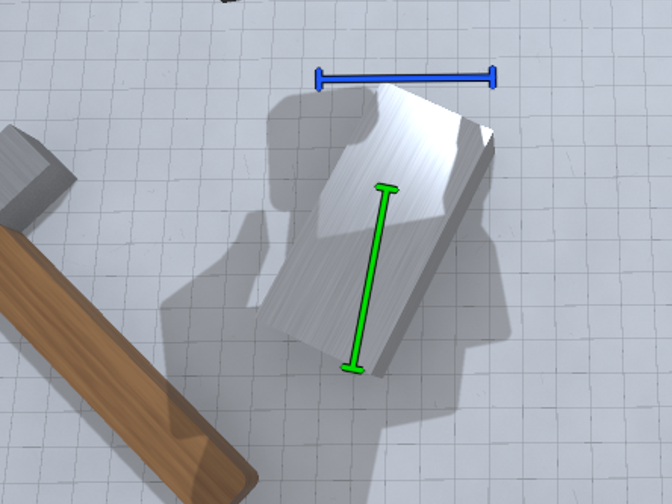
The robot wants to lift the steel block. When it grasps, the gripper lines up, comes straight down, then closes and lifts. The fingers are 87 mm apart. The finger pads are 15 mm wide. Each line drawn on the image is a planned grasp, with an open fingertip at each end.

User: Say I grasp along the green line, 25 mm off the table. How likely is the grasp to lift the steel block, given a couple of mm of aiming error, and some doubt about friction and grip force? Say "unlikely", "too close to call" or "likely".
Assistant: unlikely
